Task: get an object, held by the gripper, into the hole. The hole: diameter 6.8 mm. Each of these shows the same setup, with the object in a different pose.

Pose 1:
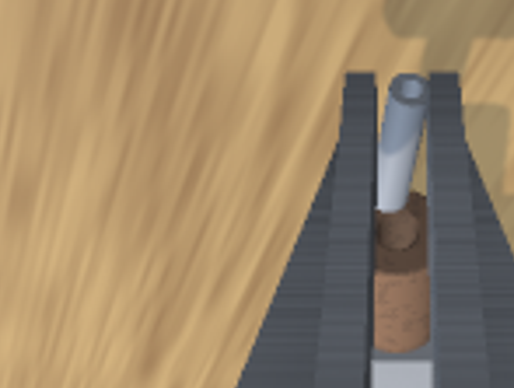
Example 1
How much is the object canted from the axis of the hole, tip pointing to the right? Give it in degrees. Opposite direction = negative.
-7
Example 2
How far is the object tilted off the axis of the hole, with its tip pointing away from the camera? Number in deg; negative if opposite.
0
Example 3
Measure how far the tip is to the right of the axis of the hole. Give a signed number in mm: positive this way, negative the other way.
-1
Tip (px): [388, 195]
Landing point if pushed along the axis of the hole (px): [388, 219]

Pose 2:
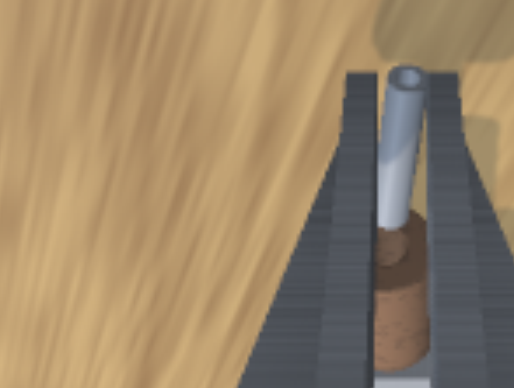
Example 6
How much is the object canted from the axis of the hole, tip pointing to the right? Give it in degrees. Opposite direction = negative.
-7
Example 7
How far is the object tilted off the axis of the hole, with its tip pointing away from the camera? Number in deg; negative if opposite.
-11
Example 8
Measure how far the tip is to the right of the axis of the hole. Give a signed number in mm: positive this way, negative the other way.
1
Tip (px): [388, 214]
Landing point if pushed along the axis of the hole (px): [389, 238]

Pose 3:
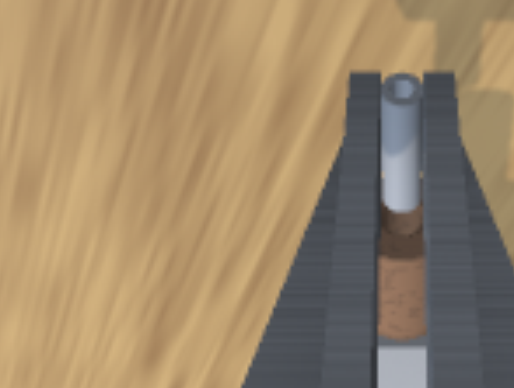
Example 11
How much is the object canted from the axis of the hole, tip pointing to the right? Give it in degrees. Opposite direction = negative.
0
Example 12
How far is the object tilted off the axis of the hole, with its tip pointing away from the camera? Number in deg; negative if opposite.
0
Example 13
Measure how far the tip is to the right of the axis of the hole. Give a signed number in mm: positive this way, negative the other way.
0
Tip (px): [402, 195]
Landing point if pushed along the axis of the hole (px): [402, 216]

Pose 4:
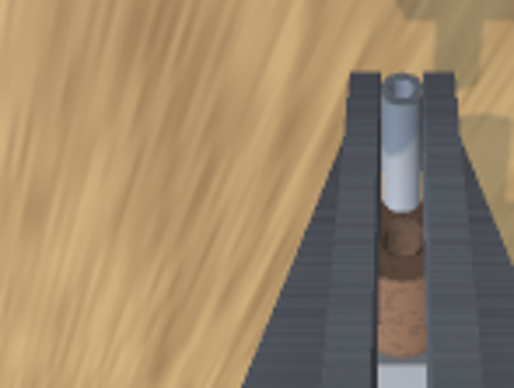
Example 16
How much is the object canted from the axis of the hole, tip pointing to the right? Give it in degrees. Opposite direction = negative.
0
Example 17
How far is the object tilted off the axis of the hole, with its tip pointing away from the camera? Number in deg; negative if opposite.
0
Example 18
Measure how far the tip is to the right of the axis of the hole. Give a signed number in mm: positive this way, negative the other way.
0
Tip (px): [402, 195]
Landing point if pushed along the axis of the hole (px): [402, 238]

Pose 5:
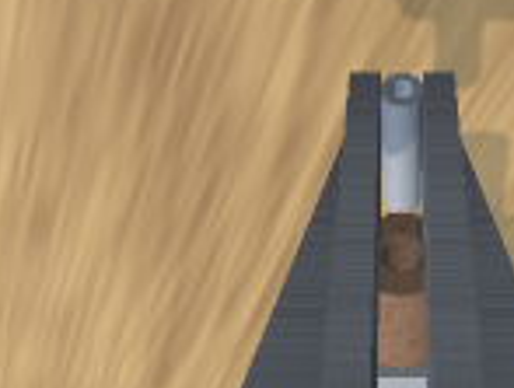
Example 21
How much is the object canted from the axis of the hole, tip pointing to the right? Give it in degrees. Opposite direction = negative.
0
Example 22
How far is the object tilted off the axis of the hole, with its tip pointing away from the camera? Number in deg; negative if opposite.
0
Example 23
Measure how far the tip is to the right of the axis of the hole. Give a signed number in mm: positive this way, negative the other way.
0
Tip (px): [402, 195]
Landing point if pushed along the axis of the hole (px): [402, 253]

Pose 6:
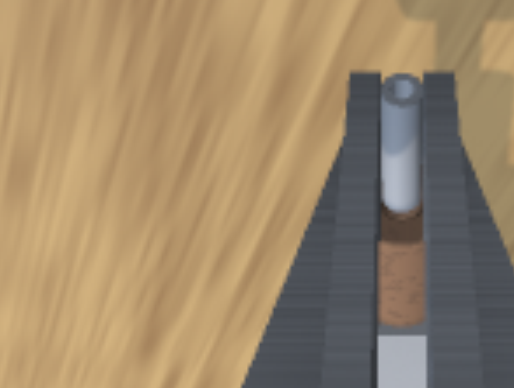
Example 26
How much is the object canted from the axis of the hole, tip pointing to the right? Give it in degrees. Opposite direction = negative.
0
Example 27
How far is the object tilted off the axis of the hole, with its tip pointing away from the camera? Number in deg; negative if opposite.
0
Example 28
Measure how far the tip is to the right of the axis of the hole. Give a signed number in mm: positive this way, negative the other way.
0
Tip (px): [401, 195]
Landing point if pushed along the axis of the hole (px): [401, 200]

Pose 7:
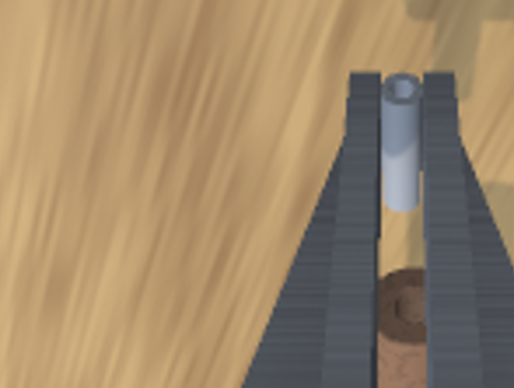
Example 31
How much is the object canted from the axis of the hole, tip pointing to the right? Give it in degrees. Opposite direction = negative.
0
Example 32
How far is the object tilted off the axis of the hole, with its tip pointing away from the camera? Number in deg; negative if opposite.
8
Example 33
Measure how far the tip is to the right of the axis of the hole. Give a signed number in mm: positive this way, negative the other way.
-2
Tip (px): [402, 195]
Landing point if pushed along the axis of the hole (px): [403, 295]
